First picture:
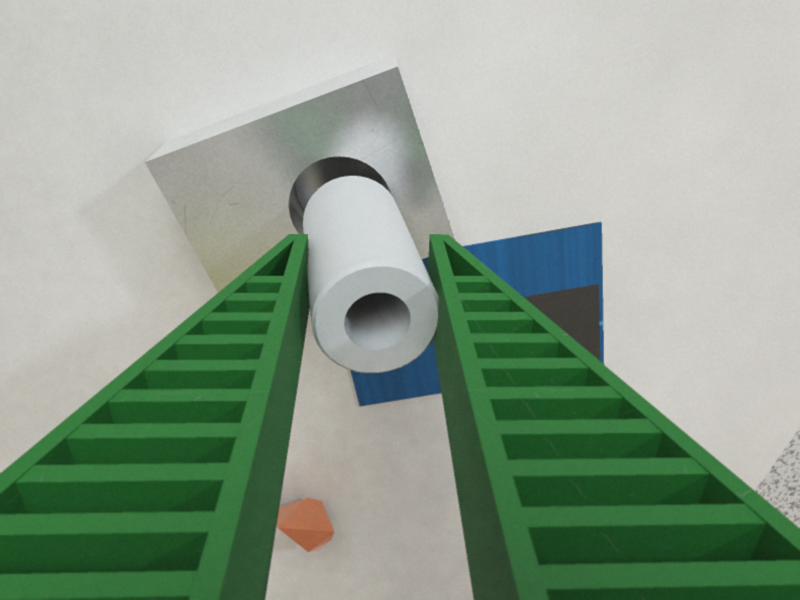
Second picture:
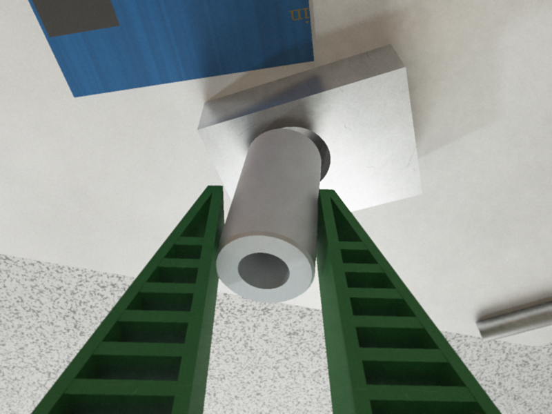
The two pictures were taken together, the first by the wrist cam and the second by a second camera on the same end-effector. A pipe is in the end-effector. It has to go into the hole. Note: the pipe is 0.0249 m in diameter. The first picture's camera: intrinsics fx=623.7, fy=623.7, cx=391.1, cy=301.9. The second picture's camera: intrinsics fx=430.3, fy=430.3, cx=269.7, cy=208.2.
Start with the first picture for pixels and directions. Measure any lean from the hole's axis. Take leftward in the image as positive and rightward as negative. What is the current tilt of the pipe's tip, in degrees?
7°
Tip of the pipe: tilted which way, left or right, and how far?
7° to the left
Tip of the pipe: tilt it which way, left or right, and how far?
7° to the right
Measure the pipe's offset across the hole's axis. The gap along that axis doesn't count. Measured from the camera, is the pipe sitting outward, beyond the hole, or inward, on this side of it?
Outward
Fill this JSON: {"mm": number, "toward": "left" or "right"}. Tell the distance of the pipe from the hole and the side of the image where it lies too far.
{"mm": 3, "toward": "right"}
